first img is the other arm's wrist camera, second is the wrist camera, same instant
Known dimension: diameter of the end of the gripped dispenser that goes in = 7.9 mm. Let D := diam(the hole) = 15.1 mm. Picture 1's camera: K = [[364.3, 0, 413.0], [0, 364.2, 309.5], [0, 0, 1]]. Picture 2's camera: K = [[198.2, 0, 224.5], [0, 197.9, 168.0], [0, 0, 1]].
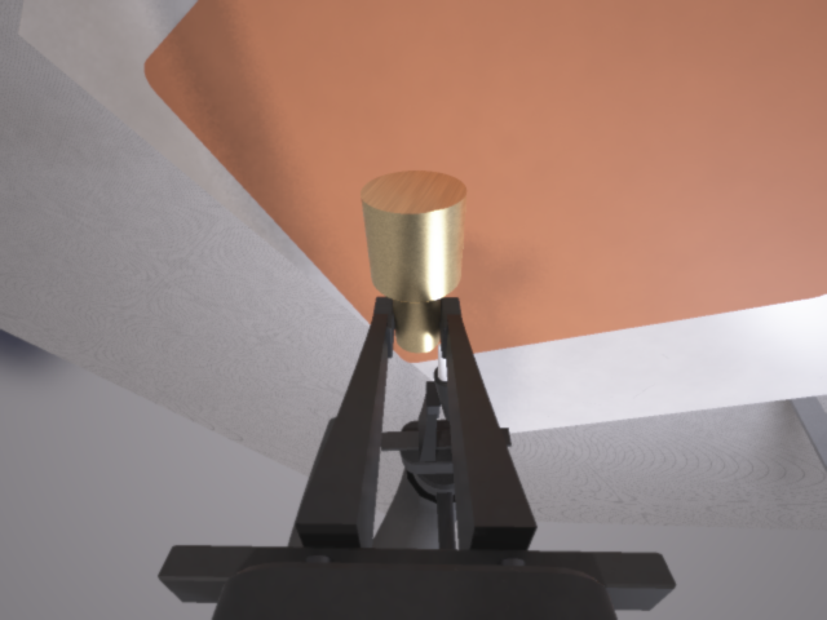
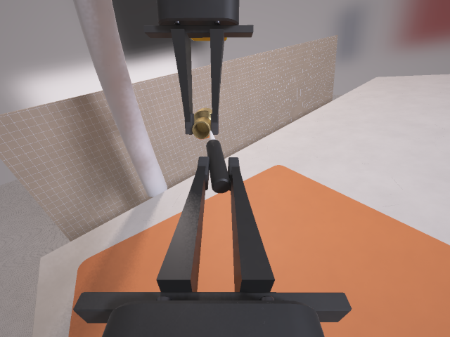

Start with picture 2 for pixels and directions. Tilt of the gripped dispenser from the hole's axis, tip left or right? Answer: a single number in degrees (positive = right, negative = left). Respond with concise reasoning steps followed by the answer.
Tip at (210, 131)
50 mm back along its center line: (216, 159)
If it were straight, that would be at (206, 145)
The difference has a component of 8.7 px right
At about 1.34 px/mm, that's 8.7 / 1.34 = 6.5 mm
Its rear end leans asin(6.5 / 50) = 7° that way, so its tip points left
So: -7
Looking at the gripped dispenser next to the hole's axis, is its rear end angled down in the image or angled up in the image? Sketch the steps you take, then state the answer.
Tip at (210, 131)
50 mm back along its center line: (216, 159)
If it were straight, that would be at (206, 145)
The difference has a component of 15.0 px down in the image
At about 1.28 px/mm, that's 15.0 / 1.28 = 11.7 mm
Its rear end leans asin(11.7 / 50) = 14° that way, so its tip points up in the image
So: down
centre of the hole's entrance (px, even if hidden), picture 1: (417, 337)
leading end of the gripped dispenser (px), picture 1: (440, 345)
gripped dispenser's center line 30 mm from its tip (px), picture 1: (446, 375)
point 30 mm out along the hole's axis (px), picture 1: (419, 382)
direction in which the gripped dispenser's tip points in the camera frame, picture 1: [-0.16, -0.57, -0.80]
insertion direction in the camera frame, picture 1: [-0.03, -0.76, -0.65]
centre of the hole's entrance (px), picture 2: (201, 130)
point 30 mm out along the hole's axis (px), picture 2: (198, 137)
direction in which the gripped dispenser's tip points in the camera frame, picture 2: [-0.14, -0.58, 0.80]
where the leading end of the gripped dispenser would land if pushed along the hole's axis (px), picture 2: (210, 130)
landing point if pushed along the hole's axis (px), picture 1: (440, 337)
